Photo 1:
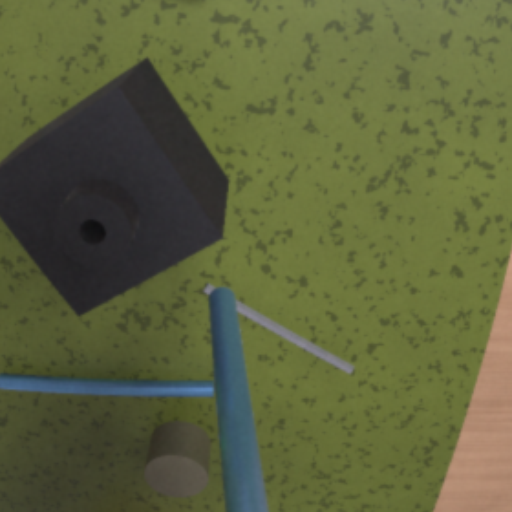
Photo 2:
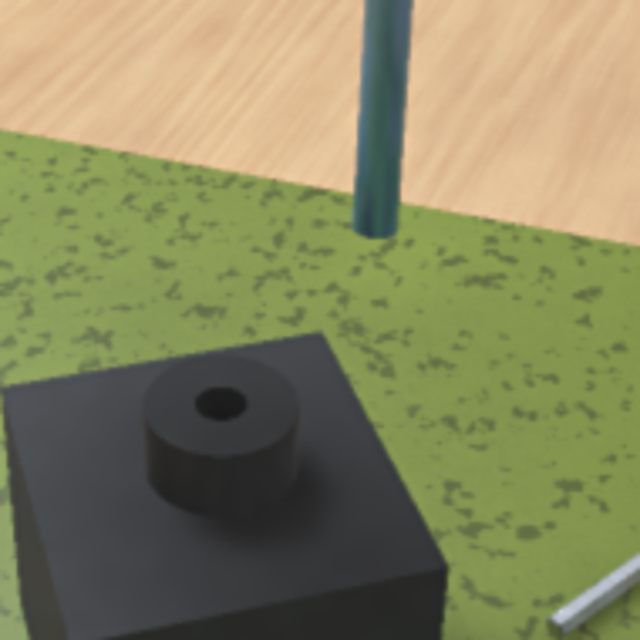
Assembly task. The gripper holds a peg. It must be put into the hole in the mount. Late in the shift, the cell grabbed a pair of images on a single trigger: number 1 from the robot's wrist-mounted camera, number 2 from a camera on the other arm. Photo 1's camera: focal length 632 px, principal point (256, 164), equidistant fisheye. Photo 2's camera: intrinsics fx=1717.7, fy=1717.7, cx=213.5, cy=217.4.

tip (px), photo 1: (221, 298)
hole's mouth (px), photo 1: (92, 232)
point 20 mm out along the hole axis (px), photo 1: (67, 279)
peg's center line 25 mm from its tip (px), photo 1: (230, 374)
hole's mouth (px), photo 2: (221, 403)
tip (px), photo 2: (375, 228)
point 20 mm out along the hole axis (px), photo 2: (221, 251)
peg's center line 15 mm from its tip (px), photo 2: (382, 110)
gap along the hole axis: 7.3 mm
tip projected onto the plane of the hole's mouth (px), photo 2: (372, 279)
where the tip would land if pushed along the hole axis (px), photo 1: (223, 280)
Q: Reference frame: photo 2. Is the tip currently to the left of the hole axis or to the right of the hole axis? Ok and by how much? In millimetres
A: 16.6 mm right
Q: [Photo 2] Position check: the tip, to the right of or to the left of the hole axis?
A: right
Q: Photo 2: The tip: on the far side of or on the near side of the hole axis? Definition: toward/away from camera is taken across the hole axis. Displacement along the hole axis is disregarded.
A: far side
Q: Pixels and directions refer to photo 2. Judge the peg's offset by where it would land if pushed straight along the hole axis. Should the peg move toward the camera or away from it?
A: toward
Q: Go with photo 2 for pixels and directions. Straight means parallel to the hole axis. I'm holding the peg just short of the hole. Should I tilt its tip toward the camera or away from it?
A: Away from the camera.
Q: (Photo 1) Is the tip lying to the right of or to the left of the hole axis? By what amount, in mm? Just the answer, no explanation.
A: 29.1 mm right
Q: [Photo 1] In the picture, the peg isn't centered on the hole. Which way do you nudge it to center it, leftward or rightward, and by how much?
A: Leftward, 29.1 mm
